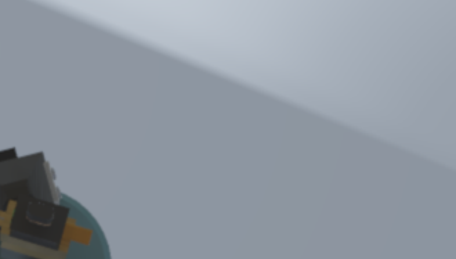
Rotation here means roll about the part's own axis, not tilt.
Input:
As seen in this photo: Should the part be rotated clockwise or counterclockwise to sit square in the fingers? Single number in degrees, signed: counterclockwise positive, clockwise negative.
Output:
31
